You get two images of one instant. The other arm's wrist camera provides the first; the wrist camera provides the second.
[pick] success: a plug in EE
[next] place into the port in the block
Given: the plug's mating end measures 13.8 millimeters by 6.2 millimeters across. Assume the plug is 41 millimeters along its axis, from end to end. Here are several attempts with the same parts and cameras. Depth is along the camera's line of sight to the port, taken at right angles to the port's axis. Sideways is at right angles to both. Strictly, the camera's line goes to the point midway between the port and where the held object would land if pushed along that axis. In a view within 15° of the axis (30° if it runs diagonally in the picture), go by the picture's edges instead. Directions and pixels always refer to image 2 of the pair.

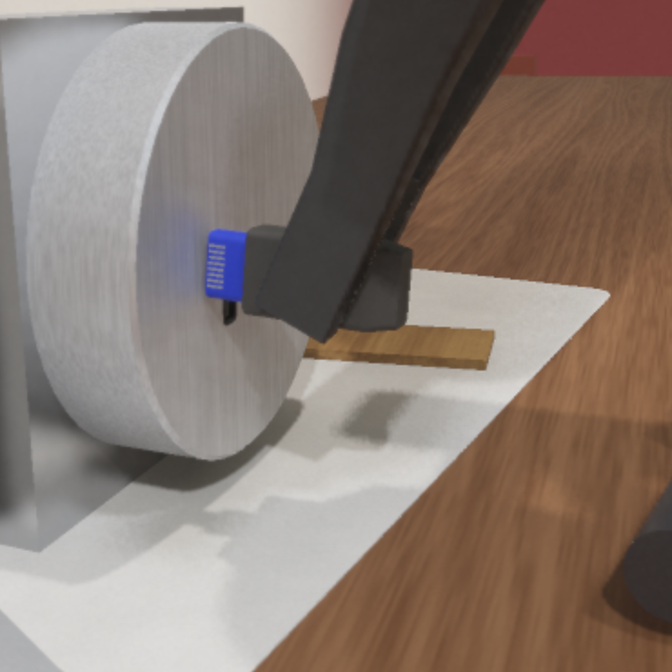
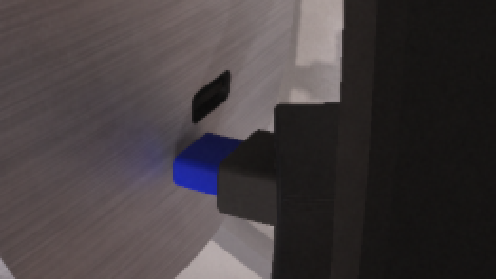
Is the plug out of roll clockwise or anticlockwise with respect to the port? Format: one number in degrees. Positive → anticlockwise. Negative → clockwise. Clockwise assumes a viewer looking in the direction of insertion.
-5

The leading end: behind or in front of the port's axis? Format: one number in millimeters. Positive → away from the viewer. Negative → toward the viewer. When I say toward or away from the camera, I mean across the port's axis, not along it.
-2

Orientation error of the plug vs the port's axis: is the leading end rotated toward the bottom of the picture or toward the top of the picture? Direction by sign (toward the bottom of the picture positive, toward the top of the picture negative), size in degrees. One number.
4

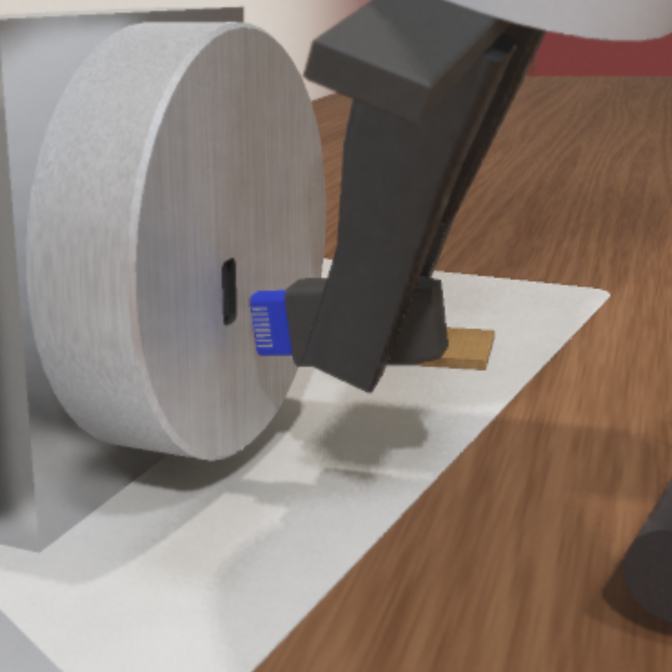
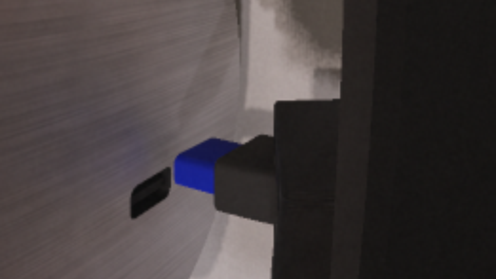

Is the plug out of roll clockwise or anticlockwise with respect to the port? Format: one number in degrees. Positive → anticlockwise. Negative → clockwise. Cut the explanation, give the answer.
1

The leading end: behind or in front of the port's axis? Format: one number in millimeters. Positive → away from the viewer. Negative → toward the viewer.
5

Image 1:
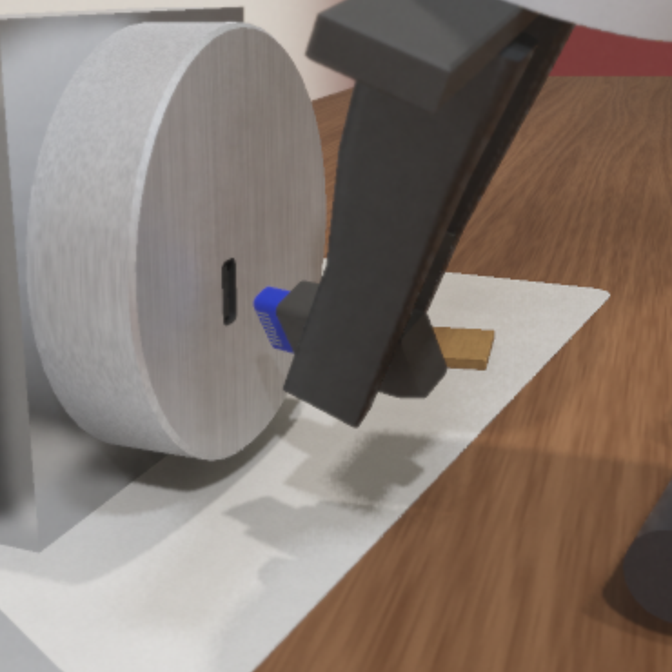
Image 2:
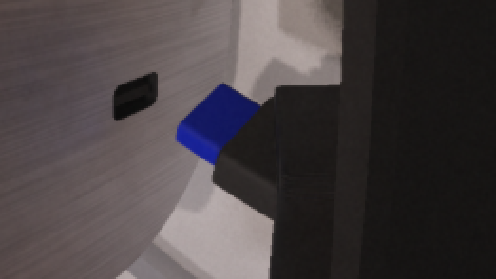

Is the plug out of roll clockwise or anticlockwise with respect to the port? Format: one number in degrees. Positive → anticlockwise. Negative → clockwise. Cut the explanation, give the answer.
27

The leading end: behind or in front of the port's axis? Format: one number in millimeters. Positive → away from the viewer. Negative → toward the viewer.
4

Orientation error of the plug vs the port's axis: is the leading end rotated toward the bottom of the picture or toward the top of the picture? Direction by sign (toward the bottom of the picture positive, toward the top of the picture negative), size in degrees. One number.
-20
